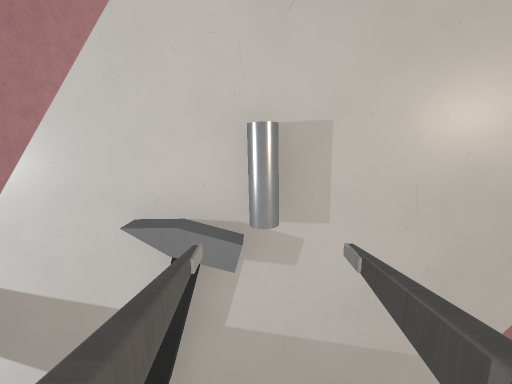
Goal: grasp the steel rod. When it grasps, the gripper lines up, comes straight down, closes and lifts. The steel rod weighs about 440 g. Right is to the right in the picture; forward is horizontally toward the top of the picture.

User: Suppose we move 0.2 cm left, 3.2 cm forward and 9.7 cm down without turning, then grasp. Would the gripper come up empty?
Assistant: No.

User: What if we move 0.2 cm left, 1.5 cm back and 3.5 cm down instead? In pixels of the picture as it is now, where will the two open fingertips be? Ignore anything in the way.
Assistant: [210, 249] and [321, 248]

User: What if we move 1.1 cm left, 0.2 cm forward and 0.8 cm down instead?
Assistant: [186, 241] and [320, 240]

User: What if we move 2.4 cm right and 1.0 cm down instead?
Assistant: [245, 242] and [376, 241]

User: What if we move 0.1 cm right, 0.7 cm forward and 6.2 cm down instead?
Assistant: [219, 210] and [317, 209]

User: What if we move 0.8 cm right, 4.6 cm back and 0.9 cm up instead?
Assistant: [216, 333] and [358, 331]

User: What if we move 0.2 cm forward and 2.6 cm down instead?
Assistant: [209, 231] and [329, 230]

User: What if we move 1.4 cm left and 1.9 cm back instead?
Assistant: [178, 280] and [316, 279]

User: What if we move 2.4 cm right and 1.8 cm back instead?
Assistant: [244, 278] and [382, 277]
